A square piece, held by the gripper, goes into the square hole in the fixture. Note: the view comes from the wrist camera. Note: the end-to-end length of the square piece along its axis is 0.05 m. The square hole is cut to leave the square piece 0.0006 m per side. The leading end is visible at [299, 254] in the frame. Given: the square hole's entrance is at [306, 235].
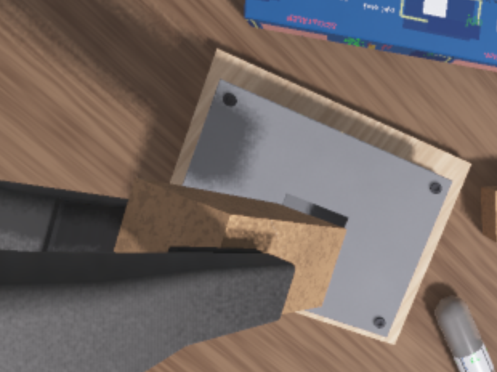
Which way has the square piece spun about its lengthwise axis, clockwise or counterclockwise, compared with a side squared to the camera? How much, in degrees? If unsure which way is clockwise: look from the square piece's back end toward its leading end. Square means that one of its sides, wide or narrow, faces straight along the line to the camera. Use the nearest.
18.9° clockwise

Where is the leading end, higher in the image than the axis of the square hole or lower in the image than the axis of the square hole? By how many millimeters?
2.4 mm higher

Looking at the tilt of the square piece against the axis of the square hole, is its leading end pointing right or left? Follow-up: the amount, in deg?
26.1° right

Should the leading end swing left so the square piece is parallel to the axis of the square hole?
yes

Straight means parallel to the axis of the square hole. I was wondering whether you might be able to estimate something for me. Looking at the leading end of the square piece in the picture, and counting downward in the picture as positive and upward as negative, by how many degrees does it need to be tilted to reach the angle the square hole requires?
-11.8°

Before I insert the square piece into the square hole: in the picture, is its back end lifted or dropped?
Lifted

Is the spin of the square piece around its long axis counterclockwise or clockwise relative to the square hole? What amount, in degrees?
4.1° counterclockwise

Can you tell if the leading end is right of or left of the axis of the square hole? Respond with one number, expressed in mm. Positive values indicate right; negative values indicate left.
1.2
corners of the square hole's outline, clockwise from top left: [286, 193], [348, 217], [325, 275], [263, 253]
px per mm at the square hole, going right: 2.7
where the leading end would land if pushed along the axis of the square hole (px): [309, 228]
